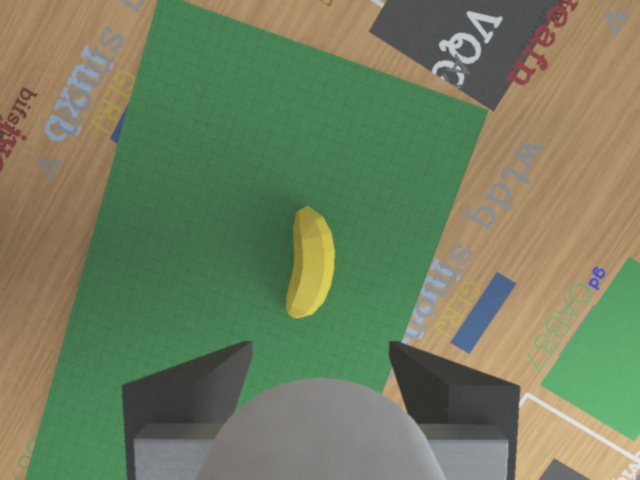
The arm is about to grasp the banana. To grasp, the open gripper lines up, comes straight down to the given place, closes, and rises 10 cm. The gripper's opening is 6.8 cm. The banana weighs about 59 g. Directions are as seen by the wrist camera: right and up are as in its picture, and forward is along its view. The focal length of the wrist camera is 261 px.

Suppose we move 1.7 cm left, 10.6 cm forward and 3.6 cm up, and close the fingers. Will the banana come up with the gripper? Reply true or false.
true
